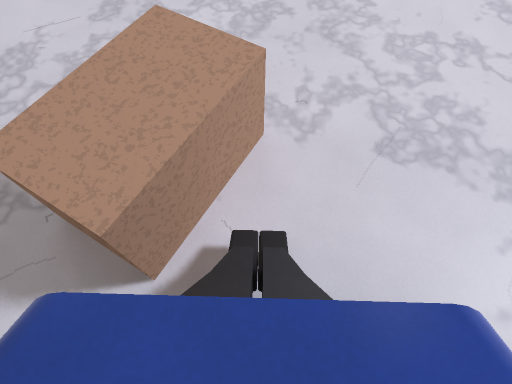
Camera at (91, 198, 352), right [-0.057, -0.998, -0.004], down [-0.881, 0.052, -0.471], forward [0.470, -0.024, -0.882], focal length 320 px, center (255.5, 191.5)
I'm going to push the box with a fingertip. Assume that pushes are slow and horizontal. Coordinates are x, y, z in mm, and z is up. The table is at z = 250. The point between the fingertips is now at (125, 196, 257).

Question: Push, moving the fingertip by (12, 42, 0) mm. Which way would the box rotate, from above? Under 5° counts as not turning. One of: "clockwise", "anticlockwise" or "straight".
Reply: clockwise

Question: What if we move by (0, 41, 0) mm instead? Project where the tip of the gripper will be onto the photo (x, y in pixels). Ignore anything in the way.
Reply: (127, 246)
